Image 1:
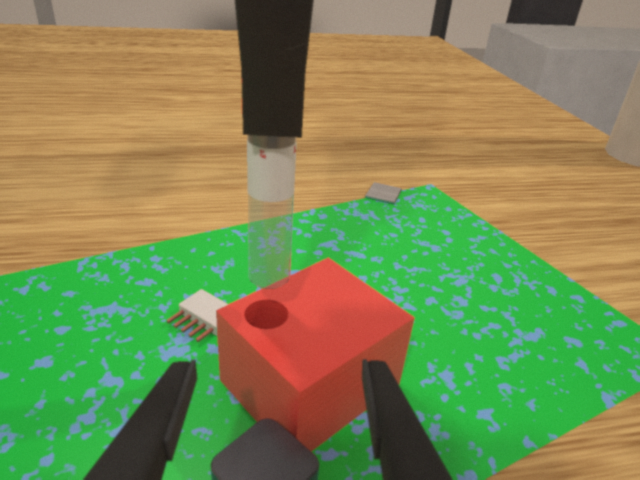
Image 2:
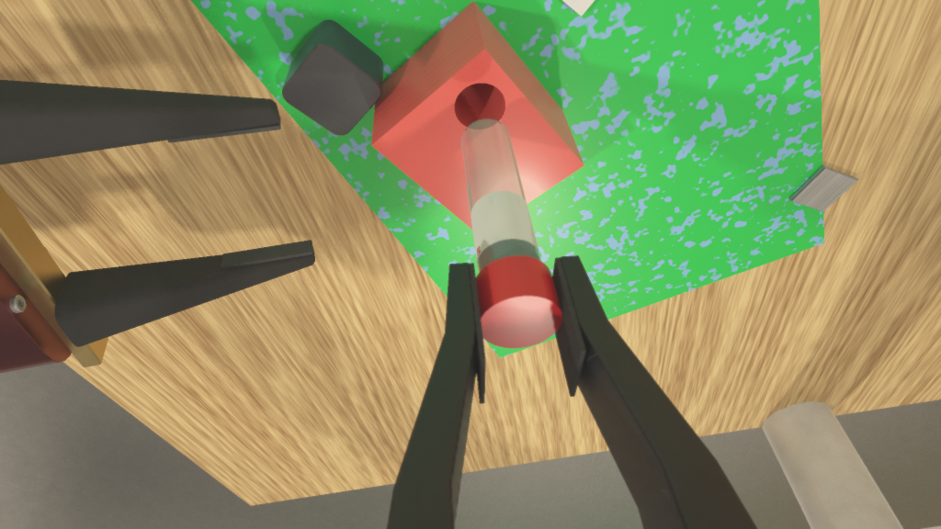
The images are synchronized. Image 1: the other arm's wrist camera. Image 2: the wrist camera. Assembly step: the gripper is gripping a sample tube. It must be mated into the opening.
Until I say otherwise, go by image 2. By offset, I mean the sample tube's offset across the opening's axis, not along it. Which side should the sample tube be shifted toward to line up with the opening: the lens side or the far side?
the lens side

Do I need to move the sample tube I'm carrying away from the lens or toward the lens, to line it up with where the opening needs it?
I need to move it toward the lens.
